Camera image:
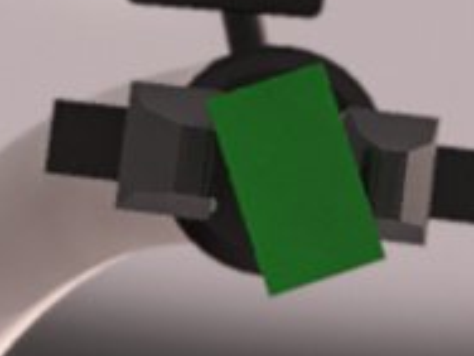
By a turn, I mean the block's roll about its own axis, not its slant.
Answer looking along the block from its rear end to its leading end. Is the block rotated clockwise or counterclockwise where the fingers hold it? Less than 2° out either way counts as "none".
Clockwise
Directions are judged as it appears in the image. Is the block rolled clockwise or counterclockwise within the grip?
Counterclockwise
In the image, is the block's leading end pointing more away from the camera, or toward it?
Toward
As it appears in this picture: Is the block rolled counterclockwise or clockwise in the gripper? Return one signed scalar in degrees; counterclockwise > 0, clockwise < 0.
25
